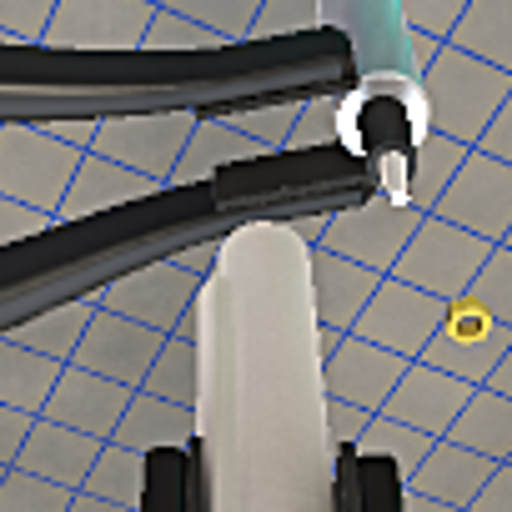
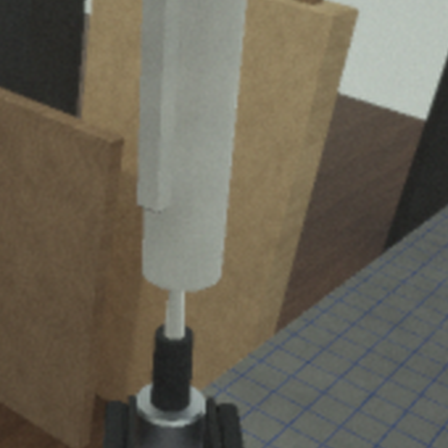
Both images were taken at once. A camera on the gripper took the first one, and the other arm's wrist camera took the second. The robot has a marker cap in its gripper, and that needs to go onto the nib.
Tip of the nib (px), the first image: [399, 197]
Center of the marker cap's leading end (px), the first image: [263, 261]
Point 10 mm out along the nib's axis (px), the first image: [407, 237]
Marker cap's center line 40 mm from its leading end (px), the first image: [274, 469]
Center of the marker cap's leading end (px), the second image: [181, 273]
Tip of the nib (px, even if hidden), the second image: [177, 283]
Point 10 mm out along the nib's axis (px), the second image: [180, 225]
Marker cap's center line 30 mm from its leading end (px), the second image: [195, 35]
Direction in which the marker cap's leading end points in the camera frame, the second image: [-0.02, 0.82, 0.57]
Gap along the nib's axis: 11 mm
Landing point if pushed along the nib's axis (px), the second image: [177, 341]
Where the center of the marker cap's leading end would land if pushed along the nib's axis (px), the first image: [261, 218]
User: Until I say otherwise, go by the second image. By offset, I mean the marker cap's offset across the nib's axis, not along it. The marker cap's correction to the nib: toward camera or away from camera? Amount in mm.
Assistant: Away from camera, 17 mm.
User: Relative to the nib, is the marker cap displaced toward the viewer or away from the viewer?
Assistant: Toward the viewer
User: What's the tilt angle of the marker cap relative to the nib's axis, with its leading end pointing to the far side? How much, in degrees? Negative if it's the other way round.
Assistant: -0.2
